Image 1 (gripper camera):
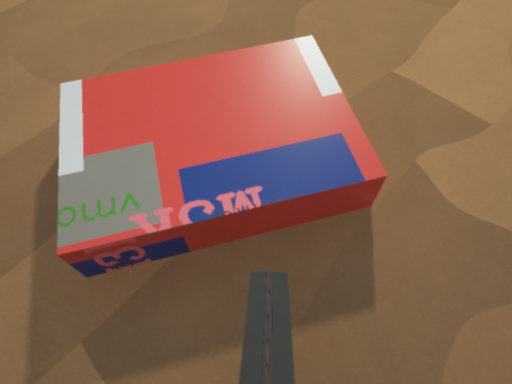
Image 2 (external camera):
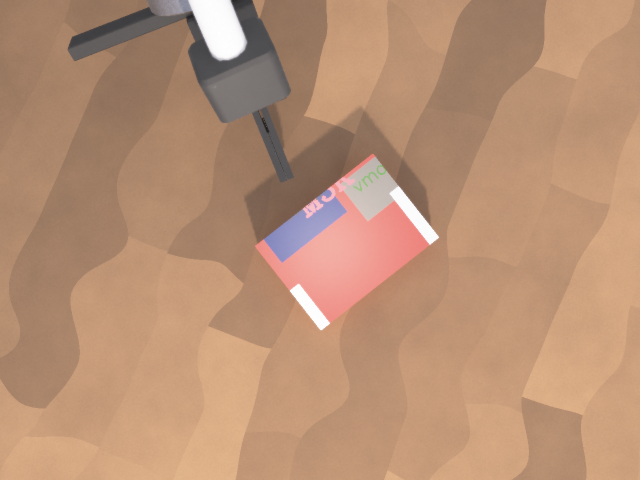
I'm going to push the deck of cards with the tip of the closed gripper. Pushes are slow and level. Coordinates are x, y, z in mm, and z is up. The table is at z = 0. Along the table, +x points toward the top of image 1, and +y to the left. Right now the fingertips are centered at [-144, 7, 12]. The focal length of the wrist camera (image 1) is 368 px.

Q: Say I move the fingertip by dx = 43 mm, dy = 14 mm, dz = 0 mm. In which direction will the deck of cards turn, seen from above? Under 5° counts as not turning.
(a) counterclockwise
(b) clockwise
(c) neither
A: c
